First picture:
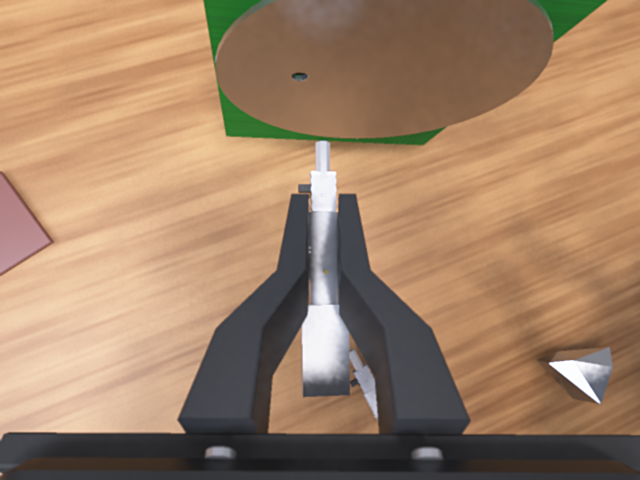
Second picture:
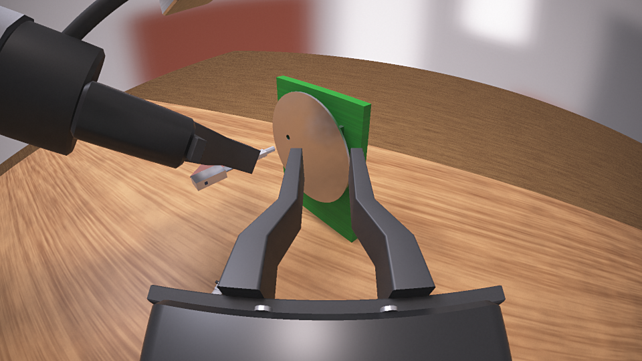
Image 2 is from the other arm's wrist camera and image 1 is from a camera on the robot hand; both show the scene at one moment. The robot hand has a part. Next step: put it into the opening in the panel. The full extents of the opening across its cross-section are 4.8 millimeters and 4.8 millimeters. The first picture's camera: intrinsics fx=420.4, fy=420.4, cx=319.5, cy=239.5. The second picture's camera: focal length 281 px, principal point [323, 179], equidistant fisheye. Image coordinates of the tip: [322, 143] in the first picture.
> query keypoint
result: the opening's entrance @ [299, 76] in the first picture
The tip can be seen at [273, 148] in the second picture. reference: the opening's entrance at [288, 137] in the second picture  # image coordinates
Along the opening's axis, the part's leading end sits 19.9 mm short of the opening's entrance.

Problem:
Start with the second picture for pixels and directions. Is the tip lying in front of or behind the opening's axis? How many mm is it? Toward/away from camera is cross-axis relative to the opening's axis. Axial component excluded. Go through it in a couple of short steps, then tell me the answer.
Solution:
The second picture: tip at [273, 148], opening at [288, 137]
The first picture: tip at [322, 143], opening at [299, 76]
Let g be the gap along the axis, d the offset away from the second picture's camera, and s the offset downward in the second picture
s ≈ 4.3 mm
In the second picture it looks 14.4 mm out along the axis: 0.86 g + 0.51 d - 0.01 s = 14.4
In the first picture it looks 6.7 mm across the axis (right is positive): -0.9 d + 0.44 s = 6.7
Solving: g = 20.0 mm, d = -5.3 mm
Answer: in front, 5.3 mm
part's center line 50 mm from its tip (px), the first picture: [324, 312]
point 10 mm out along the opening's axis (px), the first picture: [299, 109]
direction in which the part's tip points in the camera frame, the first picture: [-0.01, -1.00, 0.10]
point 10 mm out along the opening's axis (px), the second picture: [278, 141]
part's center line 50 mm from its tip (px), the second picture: [220, 171]
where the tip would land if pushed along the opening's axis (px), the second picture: [292, 140]
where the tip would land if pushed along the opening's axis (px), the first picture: [321, 79]

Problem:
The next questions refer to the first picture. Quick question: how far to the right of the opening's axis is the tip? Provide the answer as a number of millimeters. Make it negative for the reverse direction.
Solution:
6.7

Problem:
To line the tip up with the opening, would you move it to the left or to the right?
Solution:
left

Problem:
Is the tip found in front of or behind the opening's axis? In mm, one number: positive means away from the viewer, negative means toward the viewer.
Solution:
1.7

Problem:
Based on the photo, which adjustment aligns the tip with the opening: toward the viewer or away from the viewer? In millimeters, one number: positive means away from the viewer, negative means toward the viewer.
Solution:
-1.7
